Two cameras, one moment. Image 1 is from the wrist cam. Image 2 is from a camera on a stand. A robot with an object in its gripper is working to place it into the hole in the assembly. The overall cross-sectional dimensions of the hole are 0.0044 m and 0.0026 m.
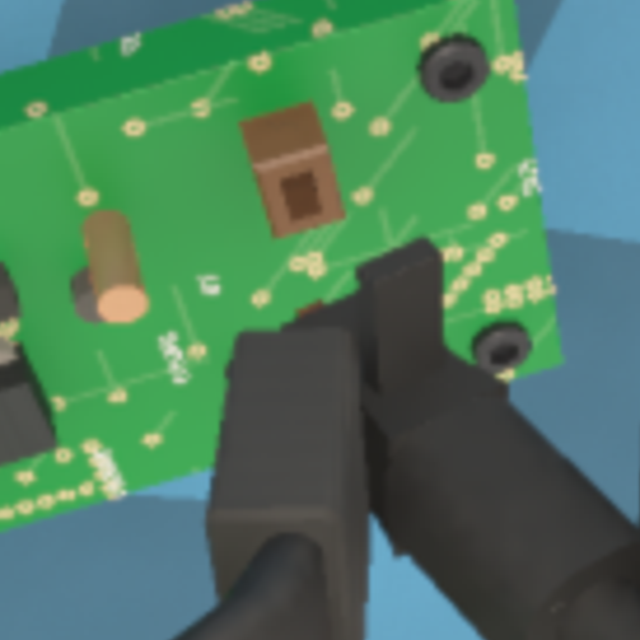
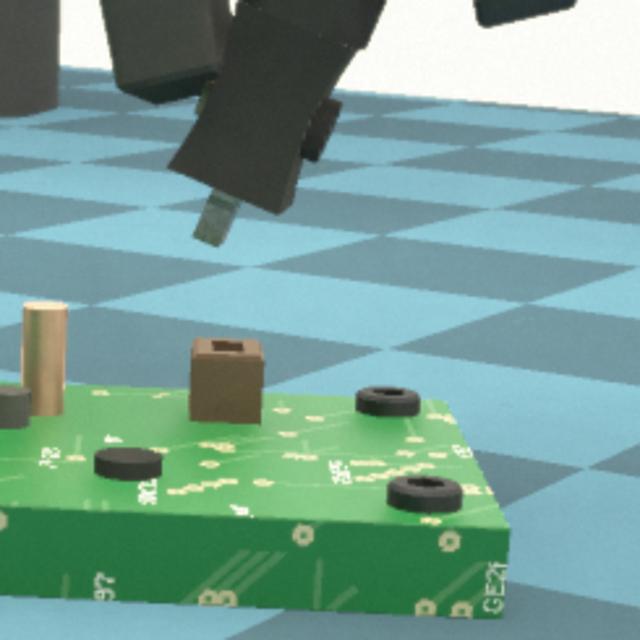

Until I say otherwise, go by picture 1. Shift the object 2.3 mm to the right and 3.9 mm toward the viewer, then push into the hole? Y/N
No. Swing the object's tail end 20° to the left, pivoting on its tip. Turn it 9° anticlockwise, as seen from its tail end. Then make that move, and slide it straight in.
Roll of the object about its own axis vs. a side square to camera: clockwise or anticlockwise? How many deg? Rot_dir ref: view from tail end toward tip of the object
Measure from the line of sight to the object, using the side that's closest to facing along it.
Clockwise, 28°
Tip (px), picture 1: (309, 324)
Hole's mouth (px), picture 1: (301, 196)
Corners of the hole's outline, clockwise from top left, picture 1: (278, 179), (312, 169), (323, 212), (290, 222)
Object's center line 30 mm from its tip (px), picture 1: (556, 580)
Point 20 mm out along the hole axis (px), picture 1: (362, 384)
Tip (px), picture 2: (207, 240)
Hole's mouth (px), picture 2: (227, 346)
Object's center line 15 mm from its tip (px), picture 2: (283, 63)
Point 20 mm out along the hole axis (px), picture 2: (242, 100)
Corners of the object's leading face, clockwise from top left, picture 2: (191, 237), (198, 232), (223, 243), (217, 248)
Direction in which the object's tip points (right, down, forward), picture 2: [-0.37, 0.88, 0.31]
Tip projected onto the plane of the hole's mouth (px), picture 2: (201, 354)
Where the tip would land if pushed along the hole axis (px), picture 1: (283, 241)
